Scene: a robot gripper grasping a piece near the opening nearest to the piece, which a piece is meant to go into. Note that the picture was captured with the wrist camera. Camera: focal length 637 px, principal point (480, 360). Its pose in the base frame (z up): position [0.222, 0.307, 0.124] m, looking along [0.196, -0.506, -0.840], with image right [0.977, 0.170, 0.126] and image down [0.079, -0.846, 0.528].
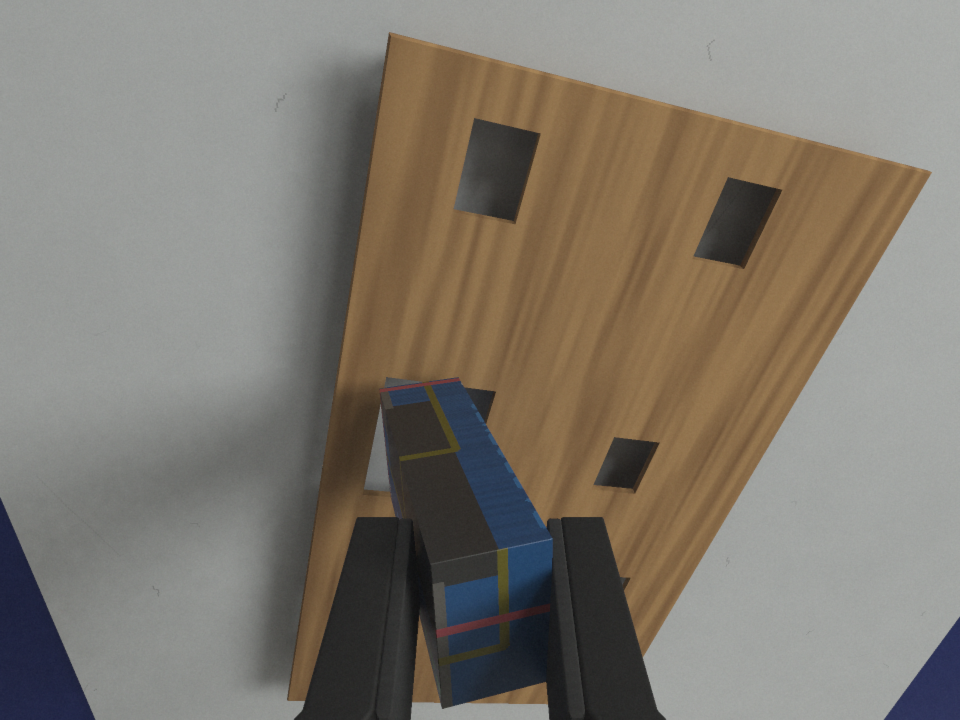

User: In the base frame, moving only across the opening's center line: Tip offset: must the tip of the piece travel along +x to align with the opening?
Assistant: yes
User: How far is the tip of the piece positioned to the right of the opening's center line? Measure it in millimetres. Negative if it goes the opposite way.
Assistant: -0.6
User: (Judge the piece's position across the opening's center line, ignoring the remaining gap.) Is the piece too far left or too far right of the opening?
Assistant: left
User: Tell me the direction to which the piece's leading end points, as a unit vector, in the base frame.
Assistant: [-0.11, -0.18, -0.98]
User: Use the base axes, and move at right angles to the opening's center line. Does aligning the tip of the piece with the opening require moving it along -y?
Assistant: yes
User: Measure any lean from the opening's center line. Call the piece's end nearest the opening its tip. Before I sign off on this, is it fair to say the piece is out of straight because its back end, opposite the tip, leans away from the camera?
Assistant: No
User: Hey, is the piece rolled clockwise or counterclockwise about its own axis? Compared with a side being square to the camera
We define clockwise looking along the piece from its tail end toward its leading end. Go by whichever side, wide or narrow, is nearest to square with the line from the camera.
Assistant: clockwise
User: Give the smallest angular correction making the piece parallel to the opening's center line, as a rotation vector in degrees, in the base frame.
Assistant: [11, -6, 0]
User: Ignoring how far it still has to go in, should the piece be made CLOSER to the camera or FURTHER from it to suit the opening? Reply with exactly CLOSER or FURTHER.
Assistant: FURTHER
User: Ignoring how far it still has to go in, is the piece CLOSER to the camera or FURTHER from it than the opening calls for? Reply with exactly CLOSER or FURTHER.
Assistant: CLOSER
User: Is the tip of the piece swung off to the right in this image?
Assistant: No.
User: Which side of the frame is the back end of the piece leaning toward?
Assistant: Right
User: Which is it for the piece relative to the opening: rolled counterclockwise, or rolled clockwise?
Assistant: counterclockwise
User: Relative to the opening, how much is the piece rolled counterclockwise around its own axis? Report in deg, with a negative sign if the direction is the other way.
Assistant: +14
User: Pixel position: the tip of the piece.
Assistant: (423, 437)
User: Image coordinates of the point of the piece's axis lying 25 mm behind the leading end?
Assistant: (448, 504)
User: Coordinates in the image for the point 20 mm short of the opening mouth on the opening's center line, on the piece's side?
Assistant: (432, 508)
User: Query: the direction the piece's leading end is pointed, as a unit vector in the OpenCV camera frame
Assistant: [-0.26, -0.37, 0.89]
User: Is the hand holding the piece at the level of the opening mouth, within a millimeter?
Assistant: no
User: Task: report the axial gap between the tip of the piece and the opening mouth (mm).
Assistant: 6.5
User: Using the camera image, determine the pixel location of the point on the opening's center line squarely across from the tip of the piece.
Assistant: (428, 464)
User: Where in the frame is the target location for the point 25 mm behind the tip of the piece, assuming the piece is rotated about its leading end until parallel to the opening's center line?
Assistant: (430, 525)
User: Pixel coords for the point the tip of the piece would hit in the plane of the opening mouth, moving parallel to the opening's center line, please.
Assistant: (422, 419)
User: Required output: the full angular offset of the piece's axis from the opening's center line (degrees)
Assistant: 12
